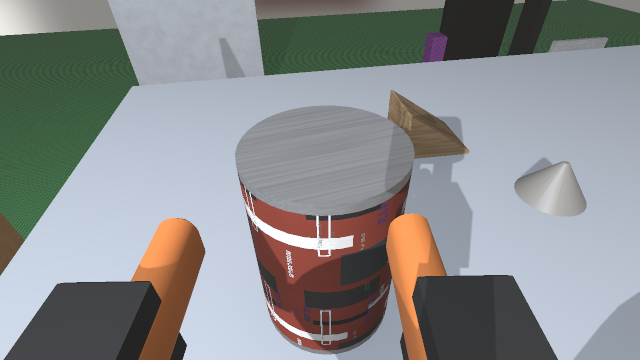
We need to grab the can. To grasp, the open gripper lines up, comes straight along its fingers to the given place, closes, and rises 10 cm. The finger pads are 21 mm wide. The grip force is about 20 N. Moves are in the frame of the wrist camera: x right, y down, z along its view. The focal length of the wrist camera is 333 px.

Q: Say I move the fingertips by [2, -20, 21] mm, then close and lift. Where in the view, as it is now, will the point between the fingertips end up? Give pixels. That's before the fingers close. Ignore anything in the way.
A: [303, 175]

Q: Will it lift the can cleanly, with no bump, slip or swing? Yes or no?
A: No

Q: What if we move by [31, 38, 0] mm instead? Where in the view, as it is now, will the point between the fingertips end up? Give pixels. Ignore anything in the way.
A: [386, 346]

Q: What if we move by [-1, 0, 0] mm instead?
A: [291, 234]

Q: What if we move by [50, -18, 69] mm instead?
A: [395, 181]
